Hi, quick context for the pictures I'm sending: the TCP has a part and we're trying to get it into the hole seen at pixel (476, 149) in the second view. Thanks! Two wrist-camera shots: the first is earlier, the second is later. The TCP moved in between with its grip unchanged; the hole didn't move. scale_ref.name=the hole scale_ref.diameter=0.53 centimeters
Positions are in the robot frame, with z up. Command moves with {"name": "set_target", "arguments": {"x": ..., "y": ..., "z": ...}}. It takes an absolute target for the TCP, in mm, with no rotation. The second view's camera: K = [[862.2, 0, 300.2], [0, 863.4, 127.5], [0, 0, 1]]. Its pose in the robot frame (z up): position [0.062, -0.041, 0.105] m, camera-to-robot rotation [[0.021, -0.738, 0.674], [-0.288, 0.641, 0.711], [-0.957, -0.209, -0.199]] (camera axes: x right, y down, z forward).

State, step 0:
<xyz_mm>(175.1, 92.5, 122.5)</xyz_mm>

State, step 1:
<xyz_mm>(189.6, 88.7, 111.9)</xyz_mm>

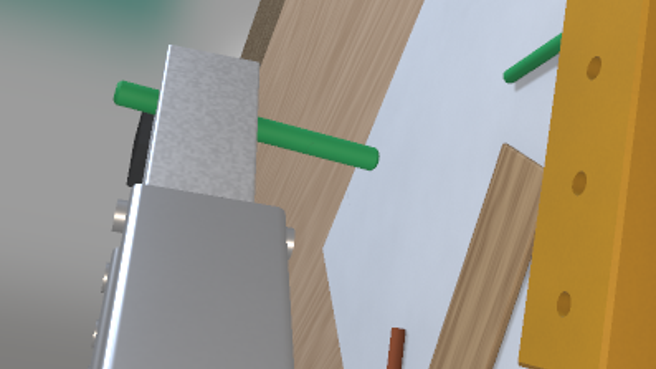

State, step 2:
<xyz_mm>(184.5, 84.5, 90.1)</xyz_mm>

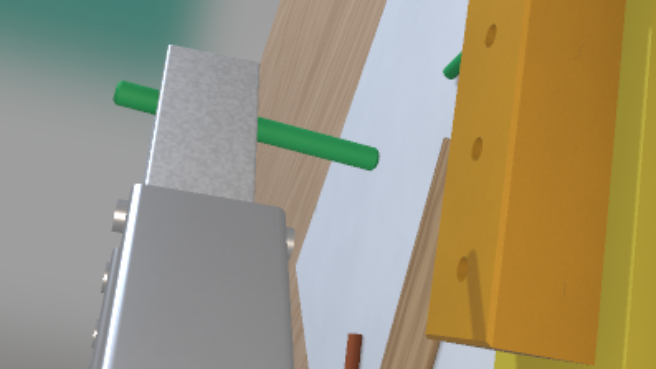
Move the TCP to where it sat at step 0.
{"name": "set_target", "arguments": {"x": 175.1, "y": 92.5, "z": 122.5}}

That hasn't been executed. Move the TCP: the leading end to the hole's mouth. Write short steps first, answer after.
Now at (184.5, 84.5, 90.1)
Move by (2.8, -6.8, -19.9)
x: 184.5 + 2.8 = 187.3
y: 84.5 - 6.8 = 77.7
z: 90.1 - 19.9 = 70.2
Answer: {"name": "set_target", "arguments": {"x": 187.3, "y": 77.7, "z": 70.2}}

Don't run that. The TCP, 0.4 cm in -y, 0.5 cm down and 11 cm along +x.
{"name": "set_target", "arguments": {"x": 294.5, "y": 80.5, "z": 85.1}}
